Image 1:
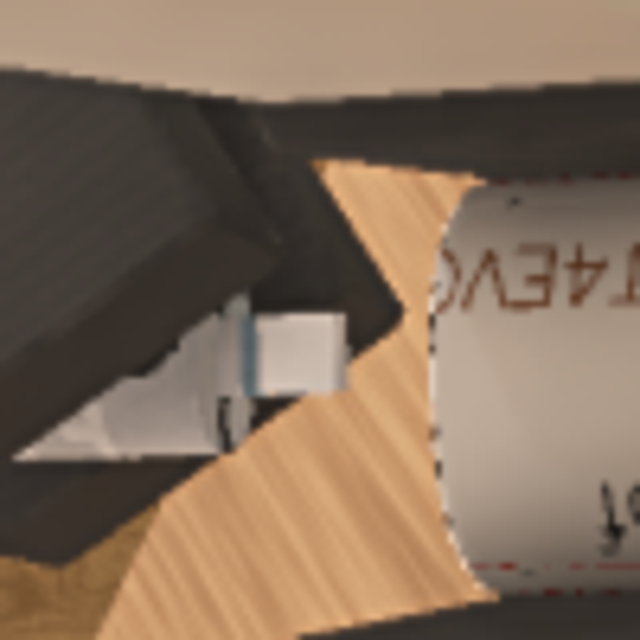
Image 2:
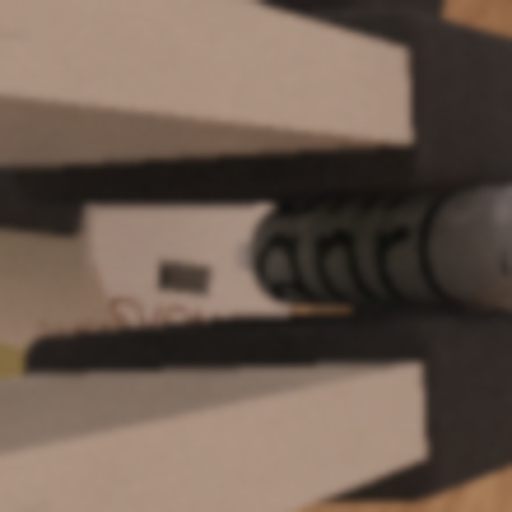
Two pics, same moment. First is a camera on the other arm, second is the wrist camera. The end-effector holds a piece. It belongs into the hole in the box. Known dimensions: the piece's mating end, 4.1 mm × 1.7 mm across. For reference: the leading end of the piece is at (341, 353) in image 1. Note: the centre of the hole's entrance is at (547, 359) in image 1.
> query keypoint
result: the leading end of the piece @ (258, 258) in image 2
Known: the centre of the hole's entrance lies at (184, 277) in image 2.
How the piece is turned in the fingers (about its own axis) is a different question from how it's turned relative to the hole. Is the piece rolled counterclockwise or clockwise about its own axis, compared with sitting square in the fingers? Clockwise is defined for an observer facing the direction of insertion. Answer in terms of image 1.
Clockwise
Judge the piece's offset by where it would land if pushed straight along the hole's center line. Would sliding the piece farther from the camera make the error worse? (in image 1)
No
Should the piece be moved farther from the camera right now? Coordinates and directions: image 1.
Yes
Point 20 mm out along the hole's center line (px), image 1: (180, 372)
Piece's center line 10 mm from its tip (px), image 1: (159, 359)
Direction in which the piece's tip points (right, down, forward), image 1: [0.98, -0.03, -0.19]
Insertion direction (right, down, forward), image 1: [0.98, -0.03, -0.19]
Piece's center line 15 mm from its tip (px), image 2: (385, 254)
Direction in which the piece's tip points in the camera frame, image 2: [-0.64, 0.03, 0.77]
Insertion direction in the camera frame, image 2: [-0.64, 0.03, 0.77]
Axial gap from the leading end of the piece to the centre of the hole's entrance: 10.7 mm
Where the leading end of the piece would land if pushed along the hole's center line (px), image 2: (178, 262)
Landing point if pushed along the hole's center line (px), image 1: (539, 345)
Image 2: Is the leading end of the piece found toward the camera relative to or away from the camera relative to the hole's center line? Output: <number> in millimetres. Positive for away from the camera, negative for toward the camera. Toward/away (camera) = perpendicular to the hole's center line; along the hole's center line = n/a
-0.5
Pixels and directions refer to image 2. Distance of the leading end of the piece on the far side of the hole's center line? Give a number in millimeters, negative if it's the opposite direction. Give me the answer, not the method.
-0.5
